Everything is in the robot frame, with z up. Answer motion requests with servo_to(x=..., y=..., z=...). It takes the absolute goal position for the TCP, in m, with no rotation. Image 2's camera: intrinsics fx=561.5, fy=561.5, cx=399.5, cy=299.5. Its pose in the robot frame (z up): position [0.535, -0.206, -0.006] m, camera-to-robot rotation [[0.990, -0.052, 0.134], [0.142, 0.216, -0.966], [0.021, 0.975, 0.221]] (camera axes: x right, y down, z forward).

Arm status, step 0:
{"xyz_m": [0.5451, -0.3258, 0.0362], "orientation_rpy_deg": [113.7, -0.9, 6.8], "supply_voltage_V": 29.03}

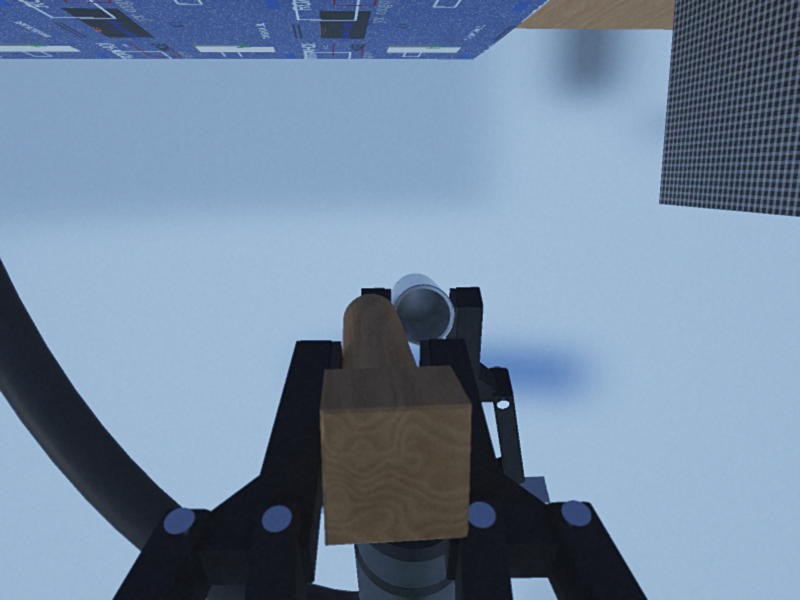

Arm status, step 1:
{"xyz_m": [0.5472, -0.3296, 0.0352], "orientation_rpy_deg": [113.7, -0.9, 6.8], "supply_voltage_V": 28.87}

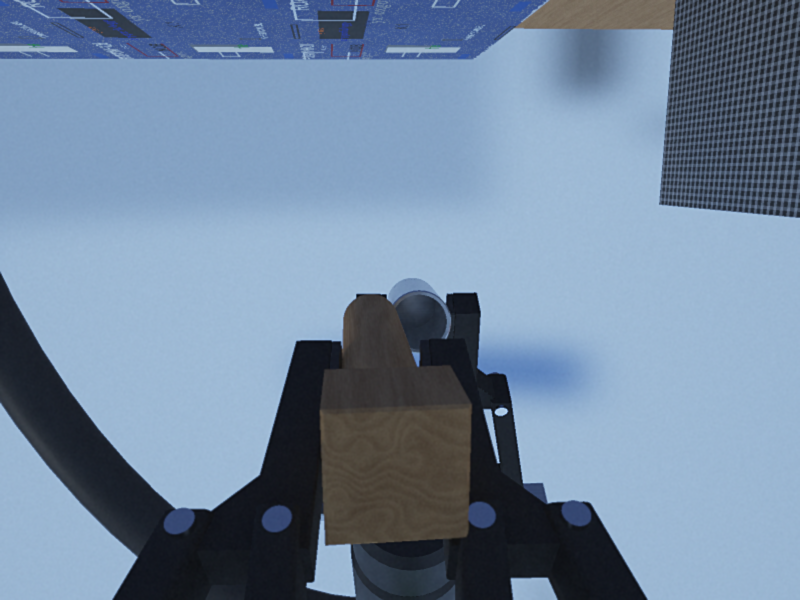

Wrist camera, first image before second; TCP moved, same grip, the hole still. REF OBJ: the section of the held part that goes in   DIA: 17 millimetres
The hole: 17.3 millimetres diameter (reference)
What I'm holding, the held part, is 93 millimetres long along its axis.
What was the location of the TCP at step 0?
[0.5451, -0.3258, 0.0362]
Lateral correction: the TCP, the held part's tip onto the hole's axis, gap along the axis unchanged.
servo_to(x=0.5621, y=-0.3277, z=0.0362)
